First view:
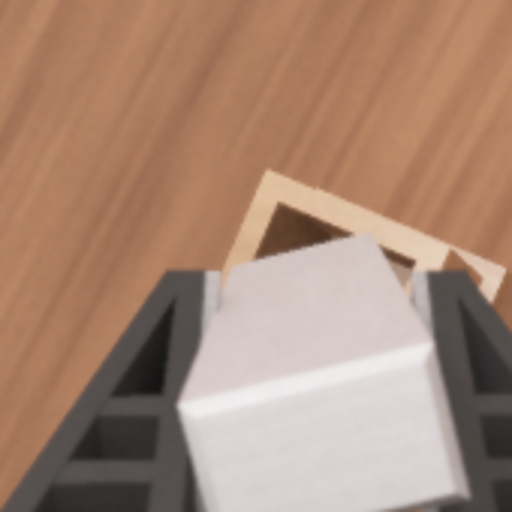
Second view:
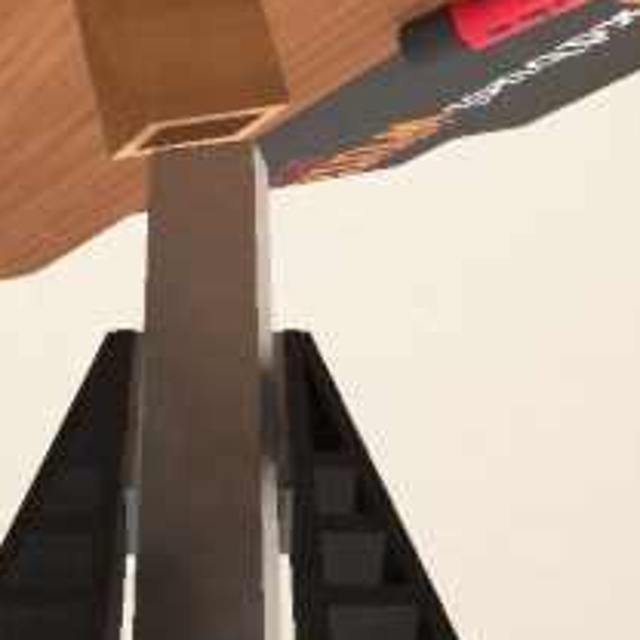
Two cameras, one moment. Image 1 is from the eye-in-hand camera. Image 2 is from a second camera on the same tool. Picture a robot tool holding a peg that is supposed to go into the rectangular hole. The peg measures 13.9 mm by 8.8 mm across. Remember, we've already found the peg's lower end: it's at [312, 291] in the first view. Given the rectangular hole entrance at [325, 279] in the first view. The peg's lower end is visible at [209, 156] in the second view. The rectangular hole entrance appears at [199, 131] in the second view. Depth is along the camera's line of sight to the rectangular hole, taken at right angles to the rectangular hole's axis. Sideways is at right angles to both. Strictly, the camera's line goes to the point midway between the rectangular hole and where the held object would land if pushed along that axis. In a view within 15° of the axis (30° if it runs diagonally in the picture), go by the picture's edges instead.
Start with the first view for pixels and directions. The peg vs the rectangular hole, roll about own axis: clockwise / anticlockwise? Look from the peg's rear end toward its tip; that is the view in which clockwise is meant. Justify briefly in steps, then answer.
Across its tip, its midline runs from [251, 306] to [373, 276]
Matched to the rectangular hole, that would run from [254, 267] to [370, 316]
So it's rolled about 37° anticlockwise
Answer: Anticlockwise

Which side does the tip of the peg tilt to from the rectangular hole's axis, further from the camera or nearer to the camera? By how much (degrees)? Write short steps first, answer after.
Tip at [312, 291]
50 mm back along its center line: [320, 386]
If it were straight, that would be at [126, 206]
The difference has a component of 237.7 px nearer to the camera
At about 14.47 px/mm, that's 237.7 / 14.47 = 16.4 mm
Its rear end leans asin(16.4 / 50) = 19° that way, so its tip points further from the camera
Answer: 19° further

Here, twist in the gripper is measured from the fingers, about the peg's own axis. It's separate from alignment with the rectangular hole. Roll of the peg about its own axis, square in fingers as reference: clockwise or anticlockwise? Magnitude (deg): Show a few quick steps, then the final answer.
Across its tip, its midline runs from [251, 306] to [373, 276]
Square in the fingers, that would run from [249, 291] to [375, 291]
So it's rolled about 14° anticlockwise
Answer: 14° anticlockwise

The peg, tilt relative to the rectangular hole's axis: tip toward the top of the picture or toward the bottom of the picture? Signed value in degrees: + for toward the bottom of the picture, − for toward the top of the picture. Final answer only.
-6
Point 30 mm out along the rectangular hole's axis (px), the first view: [238, 234]
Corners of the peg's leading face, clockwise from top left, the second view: [157, 149], [249, 139], [261, 163], [172, 172]
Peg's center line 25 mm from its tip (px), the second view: [209, 348]
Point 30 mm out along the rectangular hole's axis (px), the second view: [259, 360]
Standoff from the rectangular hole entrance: 3.9 mm
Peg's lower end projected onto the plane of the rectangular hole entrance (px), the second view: [202, 128]
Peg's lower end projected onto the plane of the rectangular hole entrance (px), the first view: [321, 296]

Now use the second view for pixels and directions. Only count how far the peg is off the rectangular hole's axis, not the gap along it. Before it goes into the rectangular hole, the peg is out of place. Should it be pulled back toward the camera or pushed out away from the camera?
Pushed out

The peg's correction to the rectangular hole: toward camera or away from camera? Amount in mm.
Away from camera, 1.7 mm.

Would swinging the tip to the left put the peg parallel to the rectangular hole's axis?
Yes
